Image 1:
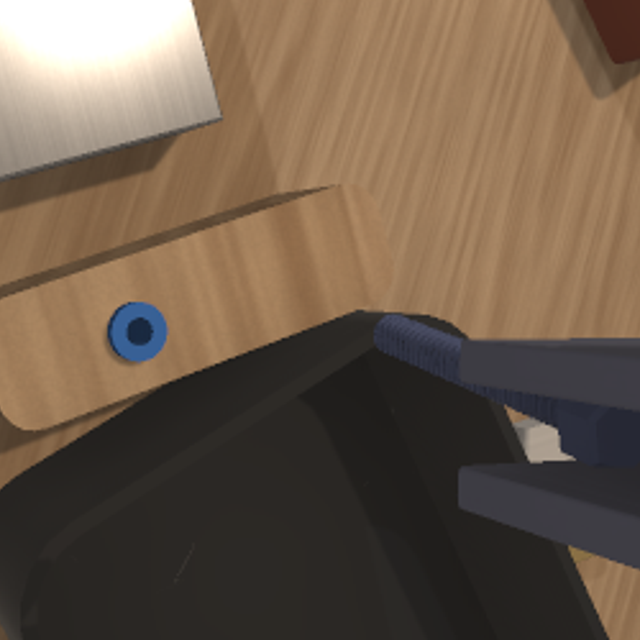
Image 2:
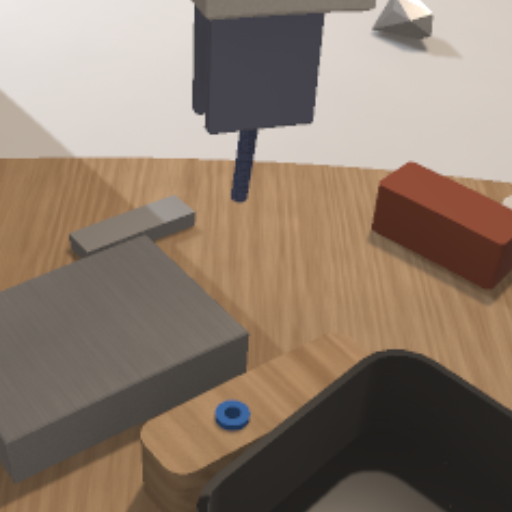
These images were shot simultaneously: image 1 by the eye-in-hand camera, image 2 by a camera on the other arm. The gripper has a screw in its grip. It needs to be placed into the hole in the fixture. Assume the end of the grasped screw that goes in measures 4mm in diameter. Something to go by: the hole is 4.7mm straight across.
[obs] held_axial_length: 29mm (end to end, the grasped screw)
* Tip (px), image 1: (389, 332)
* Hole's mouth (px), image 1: (139, 331)
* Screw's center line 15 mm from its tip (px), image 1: (495, 376)
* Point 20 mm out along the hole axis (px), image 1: (189, 340)
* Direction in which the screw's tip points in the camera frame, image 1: [-0.29, -0.19, 0.94]
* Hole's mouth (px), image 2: (232, 412)
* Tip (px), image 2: (238, 197)
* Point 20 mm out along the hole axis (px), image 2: (235, 360)
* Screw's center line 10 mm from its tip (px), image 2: (243, 165)
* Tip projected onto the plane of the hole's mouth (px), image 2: (227, 402)
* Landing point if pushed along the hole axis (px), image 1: (138, 307)

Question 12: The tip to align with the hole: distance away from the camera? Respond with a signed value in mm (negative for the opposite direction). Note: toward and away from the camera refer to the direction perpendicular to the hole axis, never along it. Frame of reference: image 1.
1

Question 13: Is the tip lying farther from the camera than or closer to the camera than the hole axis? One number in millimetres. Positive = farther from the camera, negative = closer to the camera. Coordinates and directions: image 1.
-1

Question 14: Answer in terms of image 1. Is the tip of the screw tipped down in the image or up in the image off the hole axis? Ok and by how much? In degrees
10° up

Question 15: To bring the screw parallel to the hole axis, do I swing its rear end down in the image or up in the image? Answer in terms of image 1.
Up
